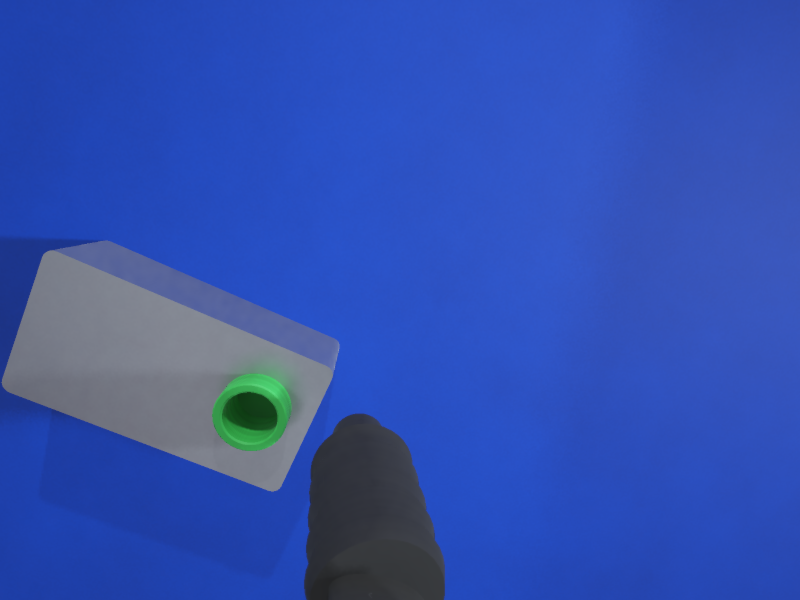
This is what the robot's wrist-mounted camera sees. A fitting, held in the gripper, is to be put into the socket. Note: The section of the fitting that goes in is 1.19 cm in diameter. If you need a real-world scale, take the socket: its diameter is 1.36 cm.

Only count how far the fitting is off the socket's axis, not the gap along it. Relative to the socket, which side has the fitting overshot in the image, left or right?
Right

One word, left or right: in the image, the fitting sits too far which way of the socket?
right

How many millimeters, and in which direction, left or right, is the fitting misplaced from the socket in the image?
25.8 mm, right

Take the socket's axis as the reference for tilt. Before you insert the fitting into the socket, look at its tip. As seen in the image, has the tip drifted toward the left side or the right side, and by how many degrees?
The left side, 5.5 degrees
